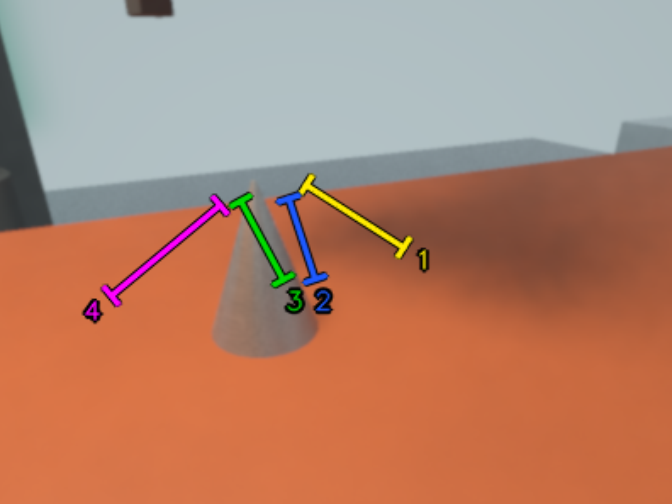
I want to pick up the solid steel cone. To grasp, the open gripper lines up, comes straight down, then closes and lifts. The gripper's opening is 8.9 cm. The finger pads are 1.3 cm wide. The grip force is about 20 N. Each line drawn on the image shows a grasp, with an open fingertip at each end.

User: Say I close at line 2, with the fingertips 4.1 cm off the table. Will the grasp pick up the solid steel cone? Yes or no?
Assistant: No
